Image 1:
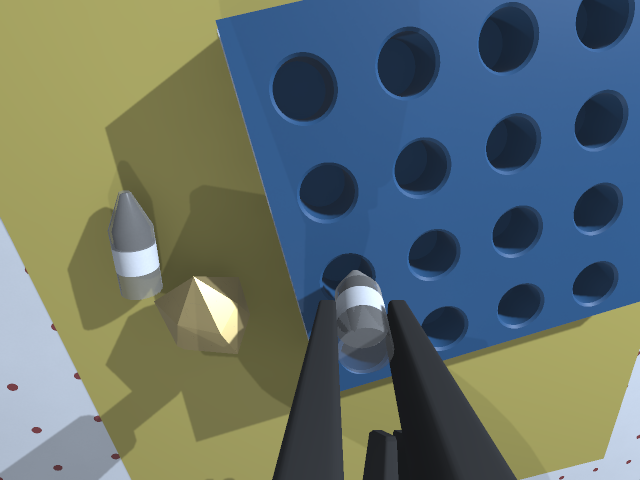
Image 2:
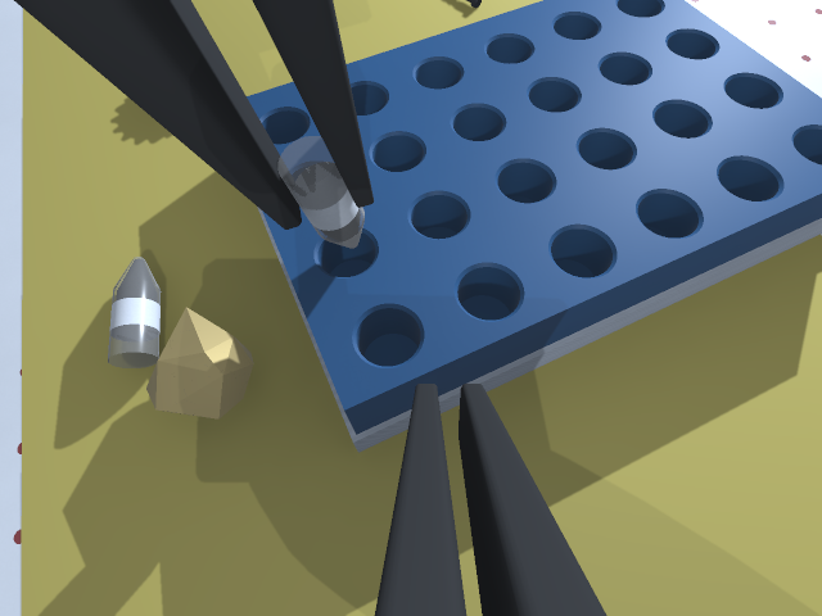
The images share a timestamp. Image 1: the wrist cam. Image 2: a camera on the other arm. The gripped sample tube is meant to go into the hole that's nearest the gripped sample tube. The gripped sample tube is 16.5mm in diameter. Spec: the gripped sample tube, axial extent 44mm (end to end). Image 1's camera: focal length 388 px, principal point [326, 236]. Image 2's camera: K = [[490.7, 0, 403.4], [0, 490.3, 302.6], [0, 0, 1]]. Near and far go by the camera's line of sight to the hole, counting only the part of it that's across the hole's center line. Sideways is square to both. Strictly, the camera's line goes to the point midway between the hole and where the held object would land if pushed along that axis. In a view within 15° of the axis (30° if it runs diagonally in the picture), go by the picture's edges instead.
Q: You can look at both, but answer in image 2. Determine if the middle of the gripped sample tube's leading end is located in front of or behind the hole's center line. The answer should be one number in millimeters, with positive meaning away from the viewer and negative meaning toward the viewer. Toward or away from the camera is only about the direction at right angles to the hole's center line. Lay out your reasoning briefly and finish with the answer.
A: Image 2: leading end at [352, 243], hole at [346, 251]
Image 1: leading end at [355, 274], hole at [348, 279]
Let g be the gap along the axis, d the offset away from image 2's camera, and s the offset to the right in image 2
s ≈ 2.8 mm
In image 2 it looks 2.1 mm out along the axis: 0.6 g + 0.8 d - 0.01 s = 2.1
In image 1 it looks -0.7 mm out along the axis: 0.48 g - 0.81 d + 0.32 s = -0.7
Solving: g = 0.5 mm, d = 2.3 mm
Final answer: 2.3

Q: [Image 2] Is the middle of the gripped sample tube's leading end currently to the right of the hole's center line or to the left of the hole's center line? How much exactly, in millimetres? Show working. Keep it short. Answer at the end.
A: Leading end at [352, 243], hole at [346, 251]
Gap along the axis ≈ 0.5 mm
Pushed straight in, it lands at [352, 244]
Its miss has a component of 8.0 px to the right
Scale that way ≈ 2.91 px/mm
Offset = 8.0 / 2.91 = 2.7 mm
Final answer: Right, 2.7 mm

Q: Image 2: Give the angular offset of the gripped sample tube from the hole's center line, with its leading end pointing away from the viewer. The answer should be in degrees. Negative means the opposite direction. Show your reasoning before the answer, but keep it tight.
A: Leading end at [352, 243]
30 mm back along its center line: [324, 191]
If it were straight, that would be at [338, 181]
The difference has a component of 5.5 px toward the viewer
At about 2.54 px/mm, that's 5.5 / 2.54 = 2.2 mm
Its rear end leans asin(2.2 / 30) = 4° that way, so its leading end points away from the viewer
Final answer: 4
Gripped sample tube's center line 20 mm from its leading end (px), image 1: [359, 303]
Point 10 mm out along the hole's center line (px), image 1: [353, 291]
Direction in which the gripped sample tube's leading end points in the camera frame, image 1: [0.00, -0.41, 0.91]
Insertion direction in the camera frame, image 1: [-0.16, -0.34, 0.93]
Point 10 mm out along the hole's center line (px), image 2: [341, 232]
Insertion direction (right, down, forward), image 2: [0.05, 0.50, 0.87]
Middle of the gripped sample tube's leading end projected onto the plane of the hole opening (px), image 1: [354, 273]
